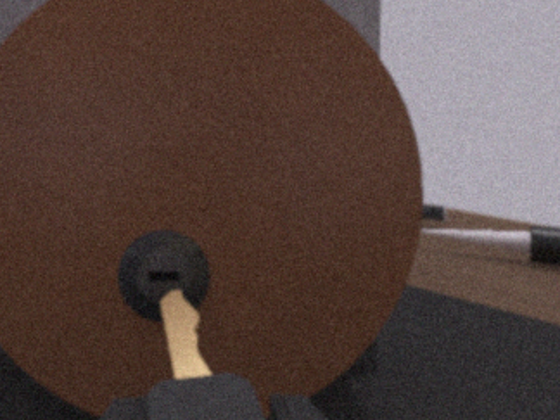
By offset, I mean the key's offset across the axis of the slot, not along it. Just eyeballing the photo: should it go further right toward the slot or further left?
It should go further left.
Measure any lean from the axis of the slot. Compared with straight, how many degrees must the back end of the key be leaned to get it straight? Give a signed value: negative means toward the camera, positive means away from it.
-18°
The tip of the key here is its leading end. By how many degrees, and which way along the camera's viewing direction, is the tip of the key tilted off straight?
18° toward the camera
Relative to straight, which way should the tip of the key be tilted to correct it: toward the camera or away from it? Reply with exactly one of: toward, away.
away
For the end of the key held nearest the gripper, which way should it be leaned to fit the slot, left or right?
left
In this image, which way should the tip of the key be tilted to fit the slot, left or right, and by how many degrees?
Right, 10 degrees
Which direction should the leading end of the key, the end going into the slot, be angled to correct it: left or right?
right
